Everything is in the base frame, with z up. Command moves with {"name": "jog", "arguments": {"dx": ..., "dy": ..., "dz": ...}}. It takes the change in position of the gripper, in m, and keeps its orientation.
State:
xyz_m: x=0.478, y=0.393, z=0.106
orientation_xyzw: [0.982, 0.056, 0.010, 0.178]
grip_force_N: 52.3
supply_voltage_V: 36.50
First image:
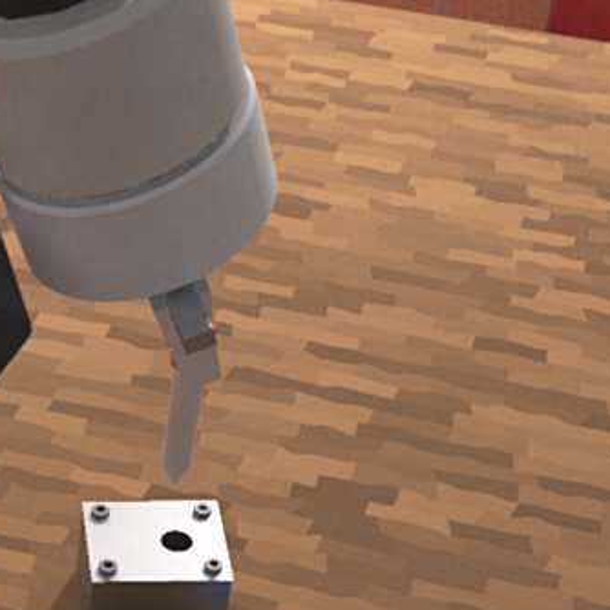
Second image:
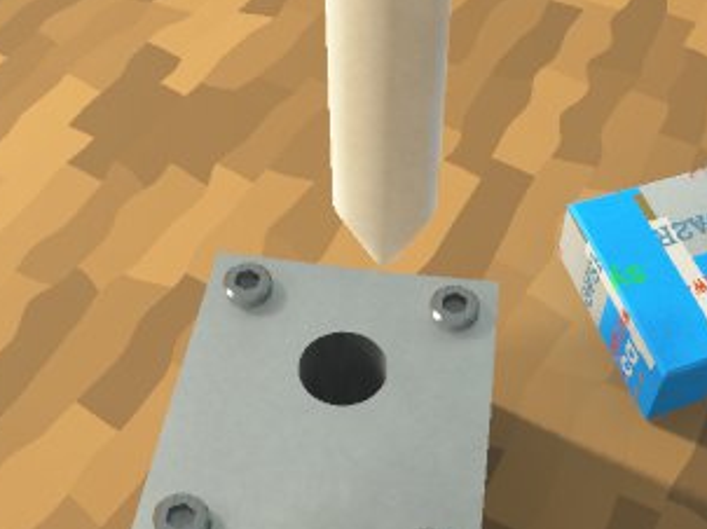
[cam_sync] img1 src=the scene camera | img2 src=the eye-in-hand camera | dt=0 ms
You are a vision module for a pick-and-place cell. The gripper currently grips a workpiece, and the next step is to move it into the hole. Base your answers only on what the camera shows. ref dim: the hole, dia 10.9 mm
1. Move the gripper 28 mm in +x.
{"name": "jog", "arguments": {"dx": 0.028, "dy": 0.000, "dz": 0.000}}
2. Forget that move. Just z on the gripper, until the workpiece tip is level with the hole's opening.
{"name": "jog", "arguments": {"dx": 0.000, "dy": 0.000, "dz": -0.030}}
